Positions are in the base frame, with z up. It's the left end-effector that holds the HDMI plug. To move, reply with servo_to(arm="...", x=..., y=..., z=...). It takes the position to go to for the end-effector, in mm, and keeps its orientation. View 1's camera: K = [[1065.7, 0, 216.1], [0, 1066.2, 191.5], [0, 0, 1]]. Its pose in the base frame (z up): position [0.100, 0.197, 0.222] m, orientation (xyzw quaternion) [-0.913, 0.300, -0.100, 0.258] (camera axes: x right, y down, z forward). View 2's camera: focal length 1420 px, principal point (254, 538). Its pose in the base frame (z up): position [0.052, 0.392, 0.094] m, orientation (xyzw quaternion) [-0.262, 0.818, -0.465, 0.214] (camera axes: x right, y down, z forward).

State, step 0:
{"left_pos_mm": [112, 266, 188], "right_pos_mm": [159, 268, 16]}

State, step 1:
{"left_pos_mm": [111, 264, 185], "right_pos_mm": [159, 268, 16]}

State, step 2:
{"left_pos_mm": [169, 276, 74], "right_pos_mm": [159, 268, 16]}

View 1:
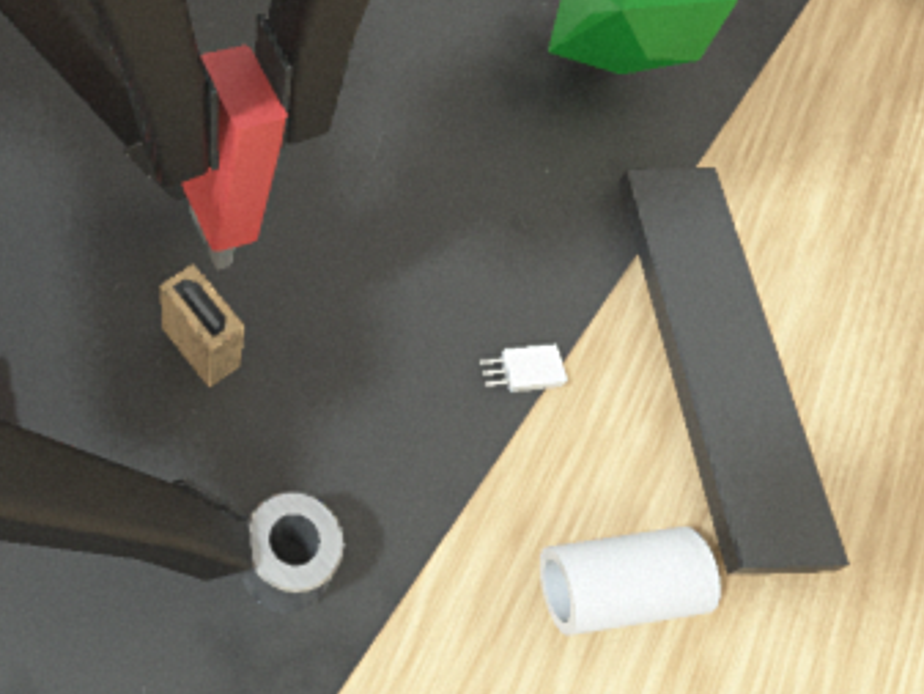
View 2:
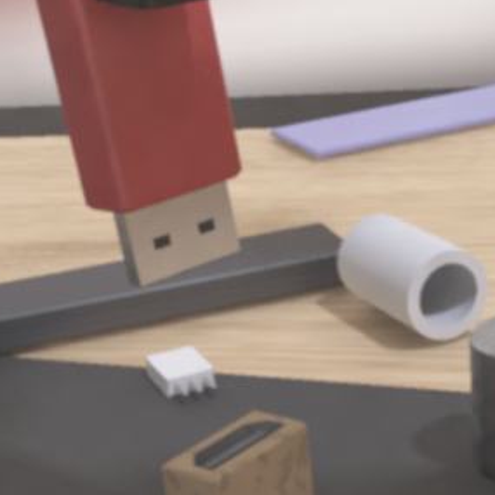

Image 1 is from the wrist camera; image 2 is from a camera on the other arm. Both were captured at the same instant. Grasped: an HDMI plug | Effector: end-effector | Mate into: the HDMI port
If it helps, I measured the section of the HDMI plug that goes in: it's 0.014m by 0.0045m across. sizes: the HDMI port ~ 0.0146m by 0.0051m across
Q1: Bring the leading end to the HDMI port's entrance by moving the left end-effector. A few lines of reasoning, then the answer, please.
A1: Now at [169, 276, 74]
Move by [-3, -2, -23]
x: 169 - 3 = 166
y: 276 - 2 = 274
z: 74 - 23 = 51
=> servo_to(arm="left", x=166, y=274, z=51)
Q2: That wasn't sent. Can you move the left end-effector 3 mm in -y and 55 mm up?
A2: servo_to(arm="left", x=169, y=273, z=129)
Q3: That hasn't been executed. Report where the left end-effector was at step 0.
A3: [112, 266, 188]
